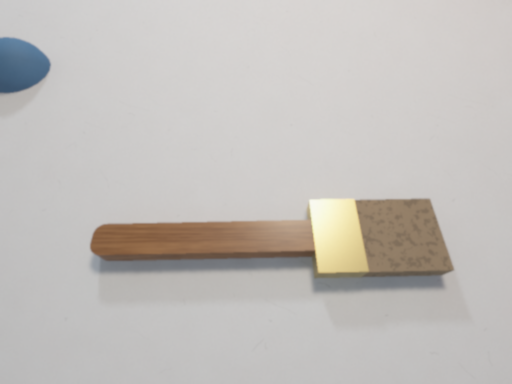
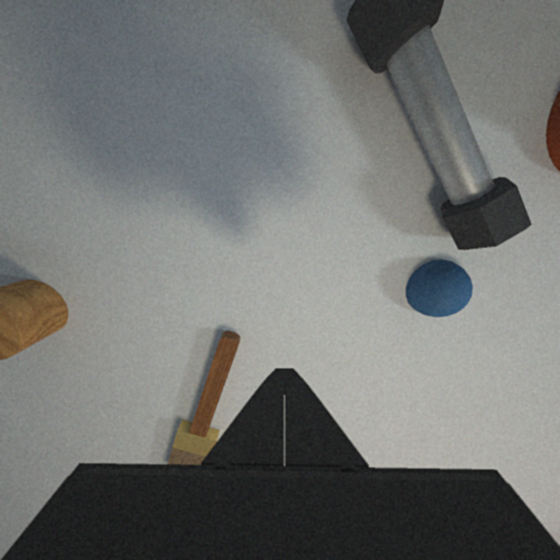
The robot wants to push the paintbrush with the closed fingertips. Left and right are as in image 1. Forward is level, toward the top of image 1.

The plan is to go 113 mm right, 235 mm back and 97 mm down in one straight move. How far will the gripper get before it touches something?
About 199 mm
